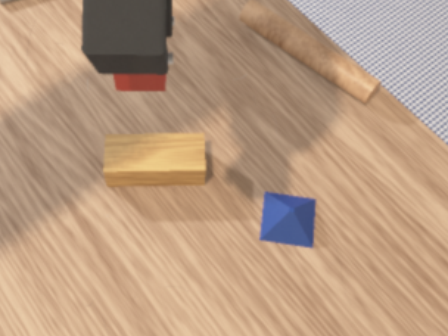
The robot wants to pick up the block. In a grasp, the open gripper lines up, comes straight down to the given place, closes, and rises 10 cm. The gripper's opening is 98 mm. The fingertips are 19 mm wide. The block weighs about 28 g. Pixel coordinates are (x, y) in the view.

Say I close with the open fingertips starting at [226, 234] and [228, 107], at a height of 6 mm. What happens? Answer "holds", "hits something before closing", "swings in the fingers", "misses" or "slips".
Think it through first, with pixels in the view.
Way in: clear.
Between the pads: nothing. They close 6 mm to the side of it.
Answer: misses
